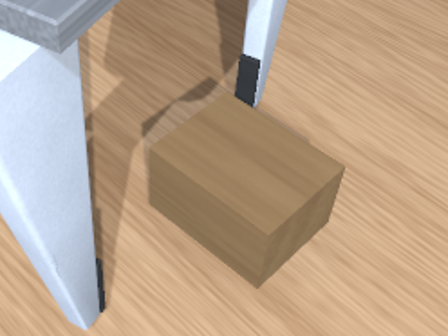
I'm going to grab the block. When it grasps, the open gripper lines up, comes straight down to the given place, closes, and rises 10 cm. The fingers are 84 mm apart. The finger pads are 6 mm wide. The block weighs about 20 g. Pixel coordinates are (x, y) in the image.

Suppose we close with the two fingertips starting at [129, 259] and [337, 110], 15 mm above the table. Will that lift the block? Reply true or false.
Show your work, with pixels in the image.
Way in: clear.
The fingers overlap it by 9 mm from their tips.
Width at the pads: 32 mm
Once gripped, the pads press on it head-on.
Weight: about 20 g
Center of mass: [241, 186], 1 mm horizontally from the middle of where it's gripped
The pads can hold that.
Answer: true
